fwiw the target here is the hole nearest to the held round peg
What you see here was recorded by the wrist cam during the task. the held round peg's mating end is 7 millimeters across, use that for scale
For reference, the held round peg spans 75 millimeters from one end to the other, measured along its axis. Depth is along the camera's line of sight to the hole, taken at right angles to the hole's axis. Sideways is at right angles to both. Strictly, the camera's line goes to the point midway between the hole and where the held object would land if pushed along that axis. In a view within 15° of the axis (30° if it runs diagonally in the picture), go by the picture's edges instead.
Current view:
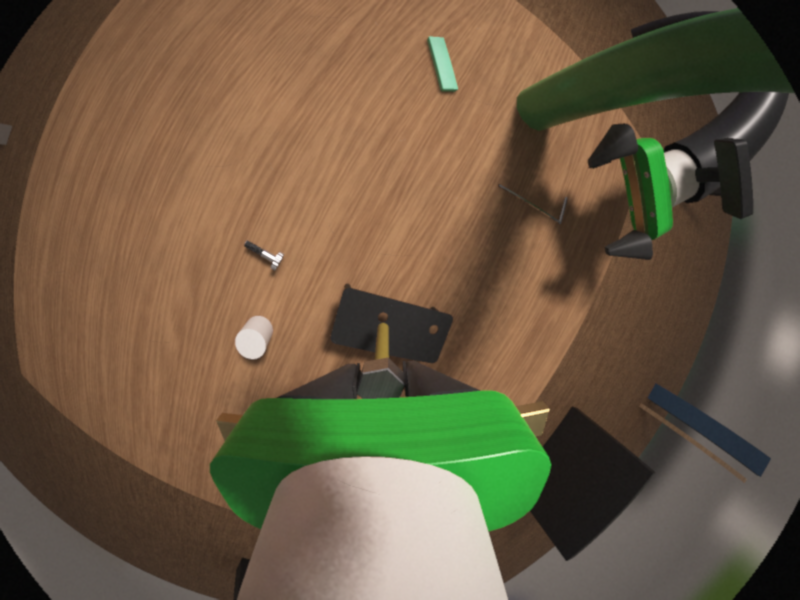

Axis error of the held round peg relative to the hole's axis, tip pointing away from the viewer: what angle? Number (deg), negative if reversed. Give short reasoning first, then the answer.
Tip at [383, 327]
50 mm back along its center line: [381, 362]
If it were straight, that would be at [402, 363]
The difference has a component of 9.6 px toward the viewer
At about 1.77 px/mm, that's 9.6 / 1.77 = 5.4 mm
Its tail end leans asin(5.4 / 50) = 6° that way, so its tip points away from the viewer
Final answer: 6
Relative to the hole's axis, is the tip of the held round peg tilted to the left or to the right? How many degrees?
right, 10°
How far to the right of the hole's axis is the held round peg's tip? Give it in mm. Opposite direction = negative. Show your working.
Tip at [383, 327], hole at [382, 317]
Gap along the axis ≈ 19.0 mm
Pushed straight in, it lands at [378, 318]
Its miss has a component of 4.6 px to the left
Scale that way ≈ 1.4 px/mm
Offset = 4.6 / 1.4 = 3.3 mm
Final answer: -3.3
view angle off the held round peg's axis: 20°
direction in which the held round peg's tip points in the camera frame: [-0.01, -0.24, 0.97]
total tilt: 12°
